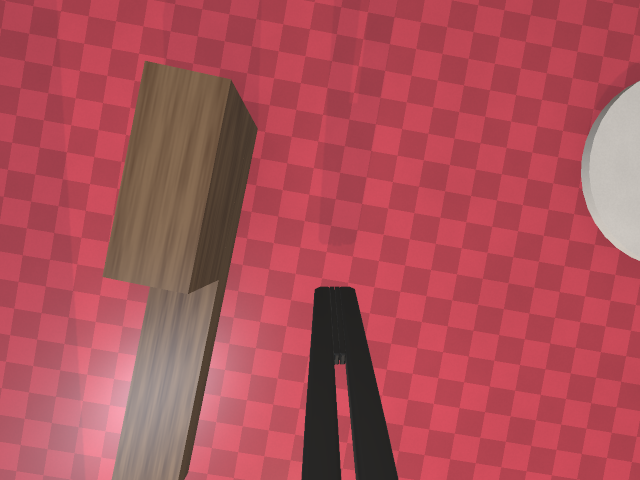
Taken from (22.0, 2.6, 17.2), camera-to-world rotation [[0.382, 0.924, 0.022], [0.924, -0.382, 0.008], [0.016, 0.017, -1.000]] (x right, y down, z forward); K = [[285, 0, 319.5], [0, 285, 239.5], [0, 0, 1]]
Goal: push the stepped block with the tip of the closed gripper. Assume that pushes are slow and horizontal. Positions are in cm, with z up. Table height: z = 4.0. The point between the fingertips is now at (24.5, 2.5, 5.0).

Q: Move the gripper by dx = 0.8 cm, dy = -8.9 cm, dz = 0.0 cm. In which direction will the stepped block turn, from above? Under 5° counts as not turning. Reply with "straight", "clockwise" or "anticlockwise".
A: clockwise
